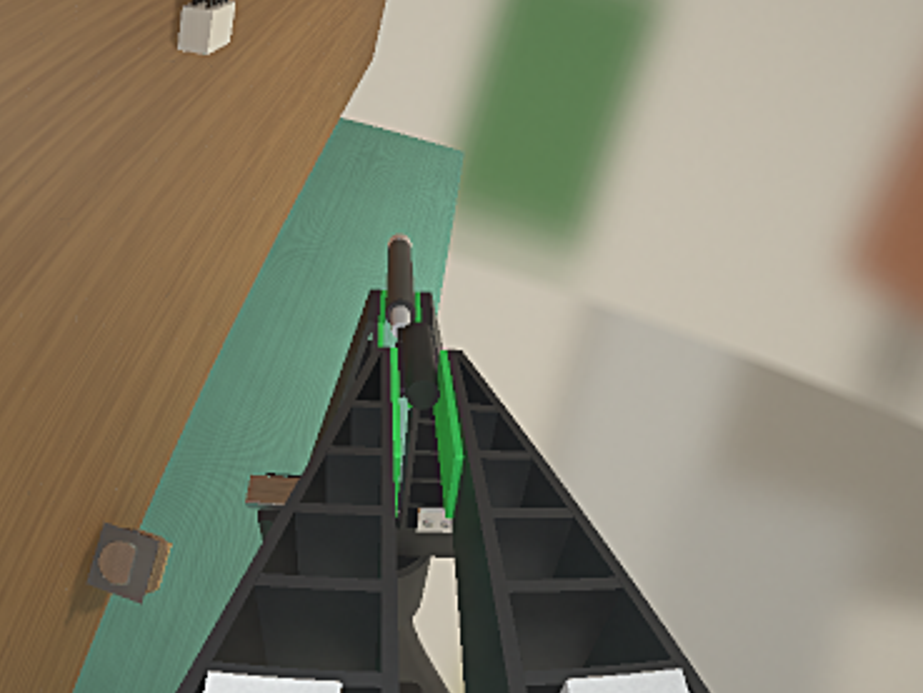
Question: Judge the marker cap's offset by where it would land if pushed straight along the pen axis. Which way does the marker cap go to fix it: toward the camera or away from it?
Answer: Away from the camera, 3.2 mm.
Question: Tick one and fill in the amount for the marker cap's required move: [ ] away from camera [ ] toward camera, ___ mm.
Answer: Away from camera, 3.2 mm
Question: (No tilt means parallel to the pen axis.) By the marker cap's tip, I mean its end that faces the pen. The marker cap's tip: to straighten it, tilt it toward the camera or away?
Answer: Away, by 5°.
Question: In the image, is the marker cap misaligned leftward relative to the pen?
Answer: No
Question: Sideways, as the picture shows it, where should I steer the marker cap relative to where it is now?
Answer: Further left
